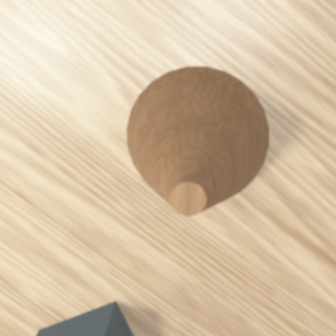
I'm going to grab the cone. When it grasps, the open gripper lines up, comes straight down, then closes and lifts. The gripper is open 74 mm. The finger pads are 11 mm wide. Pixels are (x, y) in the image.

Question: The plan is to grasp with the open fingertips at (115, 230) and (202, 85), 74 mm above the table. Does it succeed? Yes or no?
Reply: No
